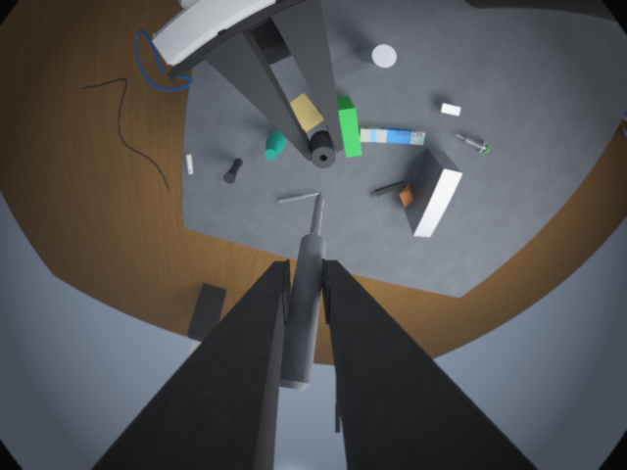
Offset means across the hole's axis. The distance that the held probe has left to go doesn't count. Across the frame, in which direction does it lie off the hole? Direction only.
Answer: left
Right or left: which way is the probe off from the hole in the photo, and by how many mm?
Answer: Left, 1.6 mm
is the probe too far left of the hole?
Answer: yes
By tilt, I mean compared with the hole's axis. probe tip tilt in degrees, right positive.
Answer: 5
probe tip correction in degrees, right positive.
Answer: -5
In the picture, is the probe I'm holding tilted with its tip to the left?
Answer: No
